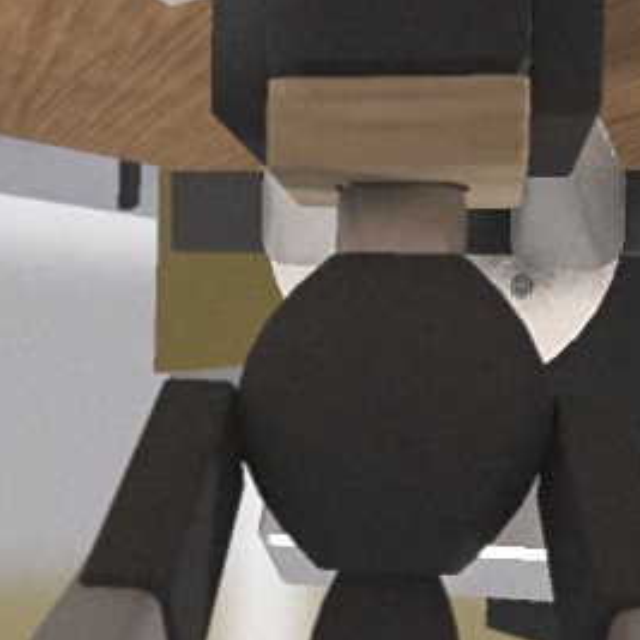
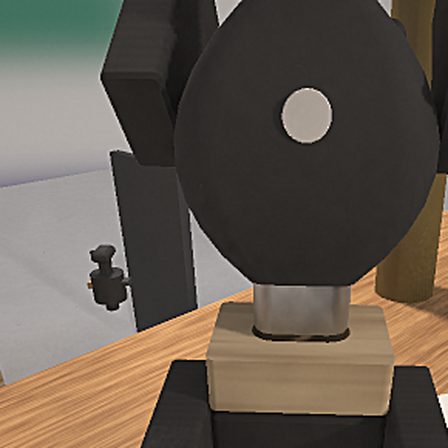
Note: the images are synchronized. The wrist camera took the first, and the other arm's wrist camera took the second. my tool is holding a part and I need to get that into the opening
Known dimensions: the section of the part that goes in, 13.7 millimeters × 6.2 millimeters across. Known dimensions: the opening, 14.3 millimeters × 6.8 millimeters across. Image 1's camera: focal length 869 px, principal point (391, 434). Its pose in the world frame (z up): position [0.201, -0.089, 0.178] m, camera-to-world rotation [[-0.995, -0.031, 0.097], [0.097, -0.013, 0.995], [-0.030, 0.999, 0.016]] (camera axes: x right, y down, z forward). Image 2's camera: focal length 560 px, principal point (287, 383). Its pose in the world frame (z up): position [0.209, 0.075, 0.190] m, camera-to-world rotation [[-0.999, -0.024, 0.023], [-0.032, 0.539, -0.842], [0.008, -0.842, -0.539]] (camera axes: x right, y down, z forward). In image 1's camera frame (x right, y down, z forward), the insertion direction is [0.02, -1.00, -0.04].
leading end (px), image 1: (402, 194)
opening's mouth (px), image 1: (402, 188)
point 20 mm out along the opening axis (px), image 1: (397, 379)
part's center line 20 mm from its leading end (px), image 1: (395, 382)
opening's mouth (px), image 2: (300, 330)
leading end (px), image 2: (300, 327)
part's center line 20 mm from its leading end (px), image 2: (305, 181)
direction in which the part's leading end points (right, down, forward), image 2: [-0.02, 0.89, 0.46]
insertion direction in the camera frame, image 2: [-0.01, 0.83, 0.56]
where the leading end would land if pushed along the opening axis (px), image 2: (300, 330)
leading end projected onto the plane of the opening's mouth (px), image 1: (402, 189)
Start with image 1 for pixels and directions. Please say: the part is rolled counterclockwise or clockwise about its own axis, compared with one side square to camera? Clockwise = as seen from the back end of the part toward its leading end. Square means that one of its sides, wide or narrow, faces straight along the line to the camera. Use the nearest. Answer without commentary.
counterclockwise
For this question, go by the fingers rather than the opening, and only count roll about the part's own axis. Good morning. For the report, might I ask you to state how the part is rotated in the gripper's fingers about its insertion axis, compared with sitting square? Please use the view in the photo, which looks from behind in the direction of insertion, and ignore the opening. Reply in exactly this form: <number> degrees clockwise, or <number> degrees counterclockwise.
5.5 degrees counterclockwise
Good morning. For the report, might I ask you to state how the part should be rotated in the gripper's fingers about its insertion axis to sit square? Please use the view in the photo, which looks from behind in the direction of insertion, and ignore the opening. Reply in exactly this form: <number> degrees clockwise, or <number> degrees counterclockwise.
5.5 degrees clockwise
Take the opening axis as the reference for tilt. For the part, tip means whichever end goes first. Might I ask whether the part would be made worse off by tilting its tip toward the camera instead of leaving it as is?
No
